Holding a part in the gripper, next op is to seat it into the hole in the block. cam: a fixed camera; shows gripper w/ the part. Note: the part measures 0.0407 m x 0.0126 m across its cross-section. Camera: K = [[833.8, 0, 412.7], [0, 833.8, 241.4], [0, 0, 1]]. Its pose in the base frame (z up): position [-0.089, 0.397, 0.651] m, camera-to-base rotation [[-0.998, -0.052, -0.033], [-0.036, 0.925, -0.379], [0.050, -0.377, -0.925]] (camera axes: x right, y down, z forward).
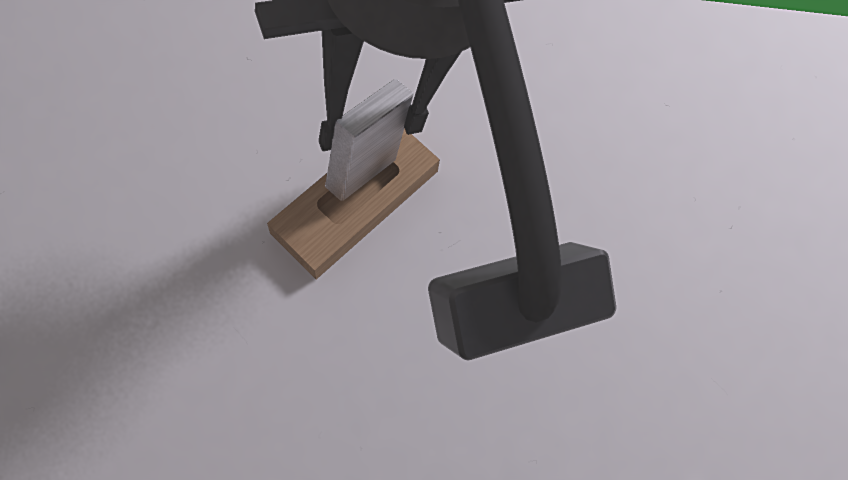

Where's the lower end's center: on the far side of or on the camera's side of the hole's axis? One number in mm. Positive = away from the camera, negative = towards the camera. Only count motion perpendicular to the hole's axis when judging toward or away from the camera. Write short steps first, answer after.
Lower end at (361, 172), hole at (358, 187)
Gap along the axis ≈ 4.2 mm
Pushed straight in, it lands at (361, 176)
Its miss has a component of 10.5 px away from the camera
Scale that way ≈ 1.76 px/mm
Offset = 10.5 / 1.76 = 6.0 mm
Answer: 6.0
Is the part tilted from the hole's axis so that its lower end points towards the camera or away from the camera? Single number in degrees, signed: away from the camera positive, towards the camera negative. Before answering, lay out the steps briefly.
If it were straight, the part would be seen about 27° from end-on
It's seen about 36° from end-on
Its back end leans 36 - 27 = 9° away from the camera, so its lower end points towards the camera
Answer: -9
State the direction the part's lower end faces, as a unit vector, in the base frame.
[0.13, 0.16, -0.98]
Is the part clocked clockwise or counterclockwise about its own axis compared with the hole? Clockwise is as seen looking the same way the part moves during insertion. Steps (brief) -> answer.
Across its lower end, its midline runs from (353, 165) to (369, 179)
Matched to the hole, that would run from (353, 165) to (368, 179)
So it's rolled about 2° counterclockwise
Answer: counterclockwise
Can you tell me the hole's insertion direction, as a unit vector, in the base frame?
[0.00, 0.00, -1.00]
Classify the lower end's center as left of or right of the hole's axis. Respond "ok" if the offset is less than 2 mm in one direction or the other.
ok
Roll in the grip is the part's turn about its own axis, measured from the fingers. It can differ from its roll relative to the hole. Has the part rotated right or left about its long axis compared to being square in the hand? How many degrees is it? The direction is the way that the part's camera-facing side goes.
27° right
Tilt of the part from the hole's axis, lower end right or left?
left
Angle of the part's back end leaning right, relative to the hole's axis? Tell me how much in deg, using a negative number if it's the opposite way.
8
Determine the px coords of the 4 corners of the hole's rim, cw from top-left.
(313, 203), (378, 148), (402, 170), (337, 227)
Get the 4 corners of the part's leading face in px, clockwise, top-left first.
(325, 186), (379, 145), (395, 159), (341, 201)
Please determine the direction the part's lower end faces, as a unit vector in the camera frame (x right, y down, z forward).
[-0.18, 0.51, 0.84]
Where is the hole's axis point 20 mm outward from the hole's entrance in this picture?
(358, 169)
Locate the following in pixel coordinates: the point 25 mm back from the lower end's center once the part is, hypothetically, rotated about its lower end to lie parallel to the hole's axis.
(360, 149)
